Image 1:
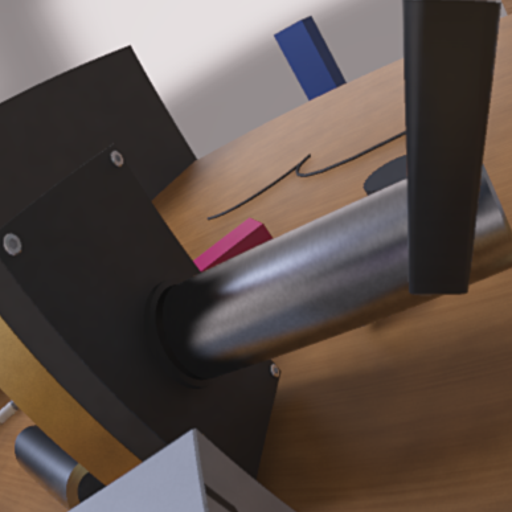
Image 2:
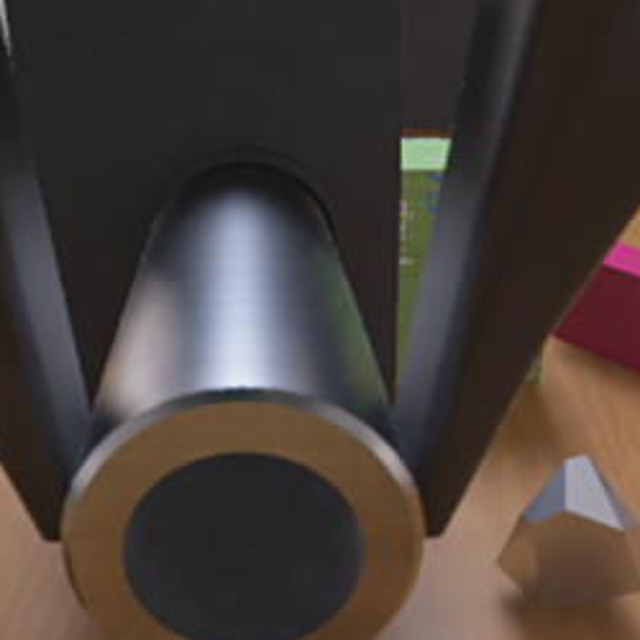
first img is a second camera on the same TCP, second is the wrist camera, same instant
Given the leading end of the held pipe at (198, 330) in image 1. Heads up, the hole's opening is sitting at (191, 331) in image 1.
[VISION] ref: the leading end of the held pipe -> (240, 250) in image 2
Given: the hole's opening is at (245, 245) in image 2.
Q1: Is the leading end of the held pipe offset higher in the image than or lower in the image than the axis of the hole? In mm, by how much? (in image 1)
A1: 0.4 mm lower
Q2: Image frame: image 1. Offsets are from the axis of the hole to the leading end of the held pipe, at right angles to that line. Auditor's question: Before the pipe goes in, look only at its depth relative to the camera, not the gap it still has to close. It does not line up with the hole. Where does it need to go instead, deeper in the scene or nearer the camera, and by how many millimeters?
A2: Deeper in the scene, 0.9 mm
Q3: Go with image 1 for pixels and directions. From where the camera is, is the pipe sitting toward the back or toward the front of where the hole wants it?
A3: front
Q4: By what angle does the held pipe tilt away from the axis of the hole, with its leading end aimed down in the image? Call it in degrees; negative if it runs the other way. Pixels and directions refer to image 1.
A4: 0
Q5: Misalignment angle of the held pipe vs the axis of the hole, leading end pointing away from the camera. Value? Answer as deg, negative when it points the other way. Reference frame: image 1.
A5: 0
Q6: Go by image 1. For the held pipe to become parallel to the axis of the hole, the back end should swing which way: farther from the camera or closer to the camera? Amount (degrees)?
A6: 0 degrees
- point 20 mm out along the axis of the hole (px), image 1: (234, 314)
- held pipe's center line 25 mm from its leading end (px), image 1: (254, 307)
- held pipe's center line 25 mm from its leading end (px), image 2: (240, 288)
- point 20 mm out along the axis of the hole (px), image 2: (246, 273)
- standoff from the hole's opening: 3.9 mm
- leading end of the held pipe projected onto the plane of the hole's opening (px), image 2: (240, 245)
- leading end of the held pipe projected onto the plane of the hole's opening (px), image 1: (190, 333)
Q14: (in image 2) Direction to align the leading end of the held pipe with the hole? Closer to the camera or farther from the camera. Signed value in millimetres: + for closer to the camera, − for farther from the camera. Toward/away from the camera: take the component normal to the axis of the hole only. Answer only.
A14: 0.0
